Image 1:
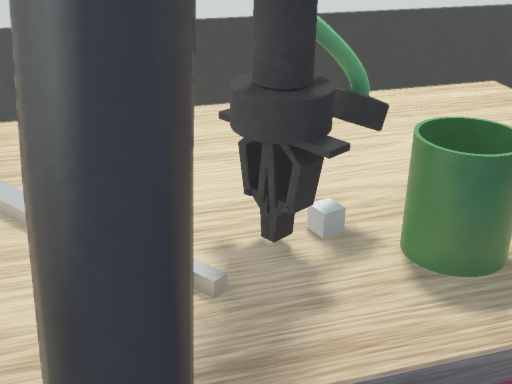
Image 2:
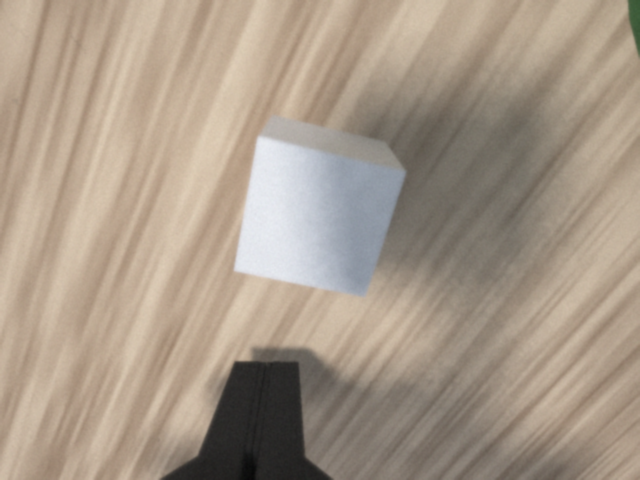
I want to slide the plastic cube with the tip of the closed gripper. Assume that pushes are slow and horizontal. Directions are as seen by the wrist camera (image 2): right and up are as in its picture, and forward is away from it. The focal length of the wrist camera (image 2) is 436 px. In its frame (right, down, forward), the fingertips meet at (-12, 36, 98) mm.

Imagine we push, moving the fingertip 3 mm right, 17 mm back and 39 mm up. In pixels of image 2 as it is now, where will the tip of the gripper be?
(270, 223)

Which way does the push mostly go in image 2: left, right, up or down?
up

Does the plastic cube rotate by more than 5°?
Yes

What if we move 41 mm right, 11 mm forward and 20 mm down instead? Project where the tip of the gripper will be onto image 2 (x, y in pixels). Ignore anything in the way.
(438, 462)
